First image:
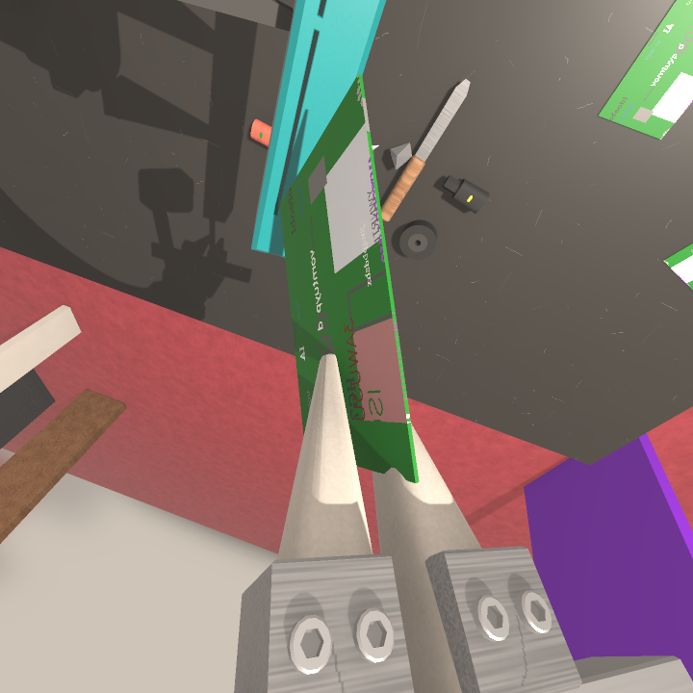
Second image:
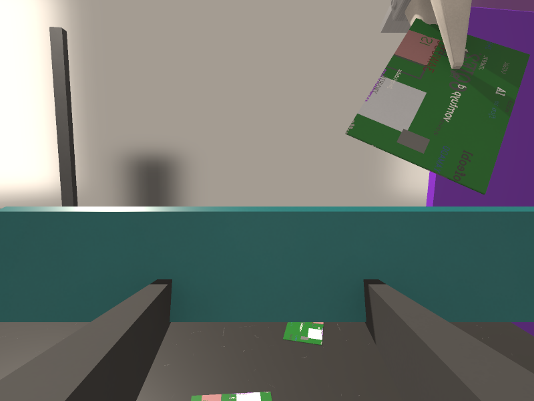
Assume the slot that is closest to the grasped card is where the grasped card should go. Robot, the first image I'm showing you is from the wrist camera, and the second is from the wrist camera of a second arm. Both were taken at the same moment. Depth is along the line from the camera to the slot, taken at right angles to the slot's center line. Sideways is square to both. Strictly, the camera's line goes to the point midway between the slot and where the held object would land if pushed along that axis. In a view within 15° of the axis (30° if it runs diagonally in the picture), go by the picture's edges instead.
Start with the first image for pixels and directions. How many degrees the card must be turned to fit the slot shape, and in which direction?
5° counterclockwise
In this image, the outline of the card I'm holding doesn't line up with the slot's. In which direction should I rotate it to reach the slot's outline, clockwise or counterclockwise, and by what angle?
Counterclockwise, 5°.
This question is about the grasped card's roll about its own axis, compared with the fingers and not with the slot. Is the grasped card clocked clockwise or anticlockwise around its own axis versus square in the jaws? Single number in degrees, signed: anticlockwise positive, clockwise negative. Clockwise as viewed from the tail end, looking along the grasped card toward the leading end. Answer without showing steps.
-9
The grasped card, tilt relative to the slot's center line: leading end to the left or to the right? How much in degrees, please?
left, 3°
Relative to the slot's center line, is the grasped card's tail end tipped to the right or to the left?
right
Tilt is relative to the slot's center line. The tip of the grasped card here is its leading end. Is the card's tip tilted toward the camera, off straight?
Yes.
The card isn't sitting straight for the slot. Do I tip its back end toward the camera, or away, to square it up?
Toward
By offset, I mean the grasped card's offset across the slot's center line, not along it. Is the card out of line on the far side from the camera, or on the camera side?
On the camera side, 1.6 mm.
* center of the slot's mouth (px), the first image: (292, 138)
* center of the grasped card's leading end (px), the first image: (310, 154)
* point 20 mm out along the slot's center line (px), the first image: (292, 162)
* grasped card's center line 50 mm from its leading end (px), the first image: (330, 325)
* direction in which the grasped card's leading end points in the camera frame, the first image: [-0.12, -0.99, 0.11]
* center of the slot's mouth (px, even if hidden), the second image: (431, 209)
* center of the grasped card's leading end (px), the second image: (411, 162)
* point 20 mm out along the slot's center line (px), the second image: (424, 154)
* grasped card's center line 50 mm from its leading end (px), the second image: (449, 81)
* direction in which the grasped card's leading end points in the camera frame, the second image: [-0.52, 0.75, -0.41]
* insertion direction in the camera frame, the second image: [0.00, 0.97, -0.23]
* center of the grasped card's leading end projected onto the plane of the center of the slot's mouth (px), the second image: (416, 211)
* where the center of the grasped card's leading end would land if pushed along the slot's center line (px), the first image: (308, 133)
